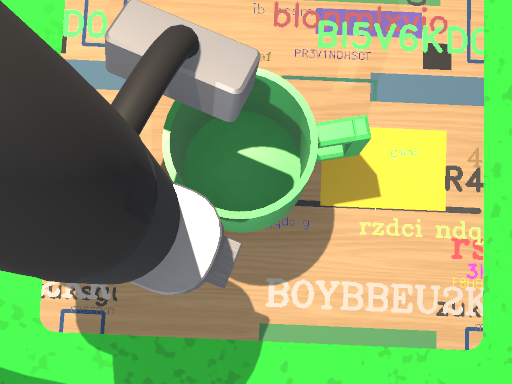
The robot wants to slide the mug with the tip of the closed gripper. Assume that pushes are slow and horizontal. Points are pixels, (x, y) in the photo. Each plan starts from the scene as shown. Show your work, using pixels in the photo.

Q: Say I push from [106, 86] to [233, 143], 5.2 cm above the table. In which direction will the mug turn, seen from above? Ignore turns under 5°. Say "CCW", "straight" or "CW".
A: Center of mass: [252, 156]
Looking along the push, its line passes 0.1 cm right of the center of mass.
That leaves almost no lever to turn it.
Answer: straight

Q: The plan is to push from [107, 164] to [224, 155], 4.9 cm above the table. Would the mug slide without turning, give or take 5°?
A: Center of mass: [252, 156]
Looking along the push, its line passes 0.1 cm right of the center of mass.
That leaves almost no lever to turn it.
Answer: Yes
